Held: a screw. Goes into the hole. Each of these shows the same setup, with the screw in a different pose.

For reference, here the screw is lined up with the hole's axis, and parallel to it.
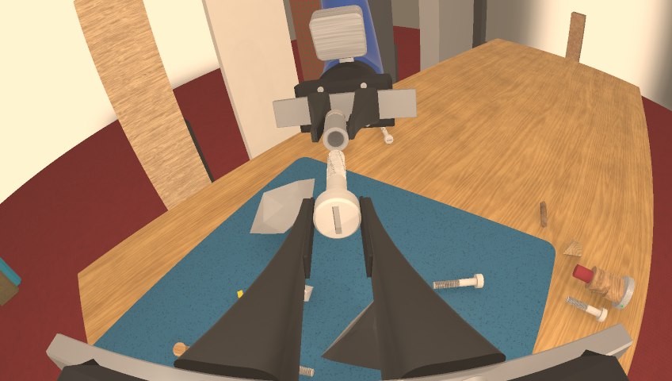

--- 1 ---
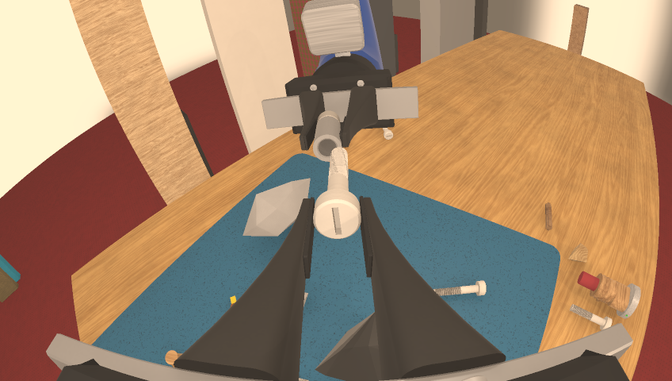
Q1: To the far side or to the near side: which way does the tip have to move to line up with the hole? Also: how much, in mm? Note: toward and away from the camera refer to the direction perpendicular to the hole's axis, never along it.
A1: 0 mm
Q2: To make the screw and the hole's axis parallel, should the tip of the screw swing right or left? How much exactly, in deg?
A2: 2° left
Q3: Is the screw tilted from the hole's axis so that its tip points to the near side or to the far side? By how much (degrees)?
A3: 0°
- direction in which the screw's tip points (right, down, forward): [0.02, -0.49, 0.87]

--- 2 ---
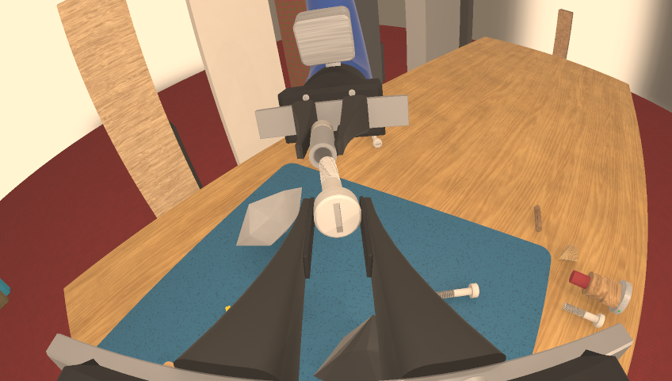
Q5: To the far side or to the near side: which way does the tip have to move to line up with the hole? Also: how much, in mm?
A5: 0 mm
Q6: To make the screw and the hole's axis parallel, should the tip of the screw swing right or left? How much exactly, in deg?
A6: 2° right
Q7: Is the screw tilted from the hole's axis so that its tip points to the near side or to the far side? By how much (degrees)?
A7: 4° to the far side
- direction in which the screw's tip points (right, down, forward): [-0.09, -0.39, 0.91]
